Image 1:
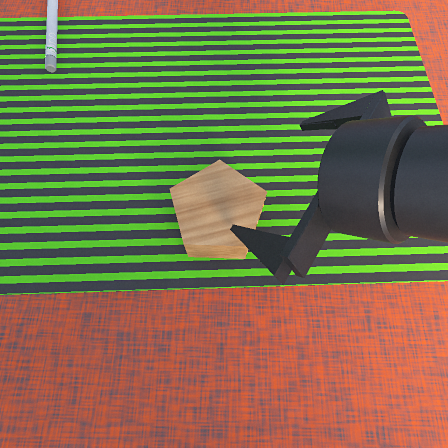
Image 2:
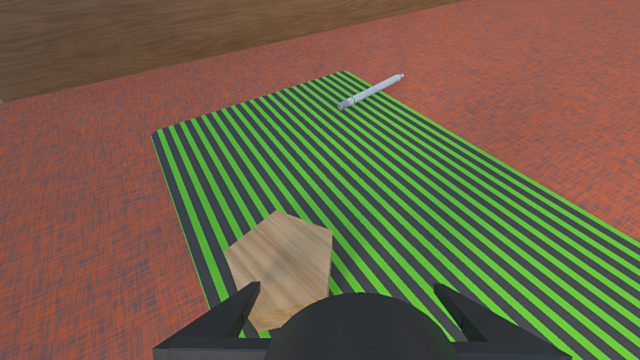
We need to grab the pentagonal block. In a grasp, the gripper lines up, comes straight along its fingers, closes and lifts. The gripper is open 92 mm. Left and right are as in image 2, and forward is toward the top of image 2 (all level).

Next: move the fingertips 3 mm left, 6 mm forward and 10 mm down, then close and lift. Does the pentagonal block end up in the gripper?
No

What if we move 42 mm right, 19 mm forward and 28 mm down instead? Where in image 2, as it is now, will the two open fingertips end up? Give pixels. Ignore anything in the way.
(336, 273) and (477, 274)

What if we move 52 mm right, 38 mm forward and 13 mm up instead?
(353, 213) and (510, 213)

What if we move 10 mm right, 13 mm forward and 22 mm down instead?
(286, 278) and (433, 280)
